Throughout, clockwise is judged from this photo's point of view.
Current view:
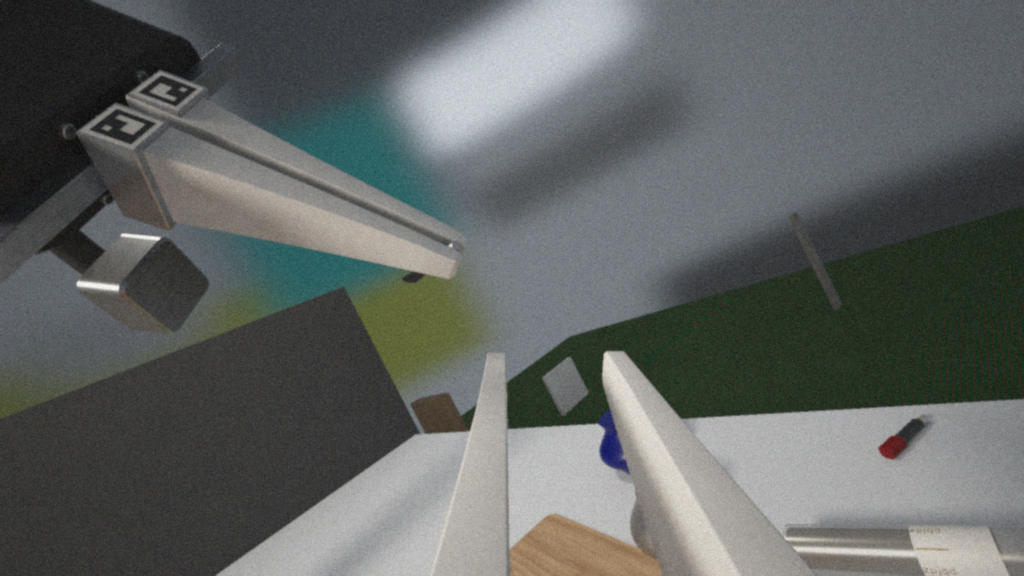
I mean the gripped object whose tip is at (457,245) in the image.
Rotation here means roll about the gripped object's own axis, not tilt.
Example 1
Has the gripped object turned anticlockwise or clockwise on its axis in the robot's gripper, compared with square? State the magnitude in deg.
27° anticlockwise
